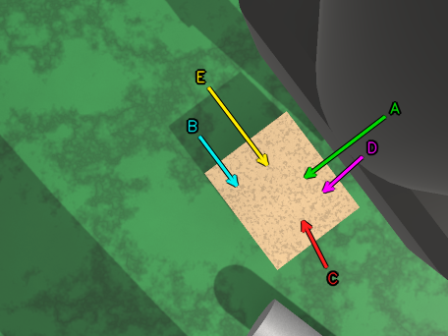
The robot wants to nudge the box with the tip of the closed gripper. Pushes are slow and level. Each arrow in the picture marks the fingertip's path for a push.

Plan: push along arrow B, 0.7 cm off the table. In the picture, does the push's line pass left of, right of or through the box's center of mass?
Left of it

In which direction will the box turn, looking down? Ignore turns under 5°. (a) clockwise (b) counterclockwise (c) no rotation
b
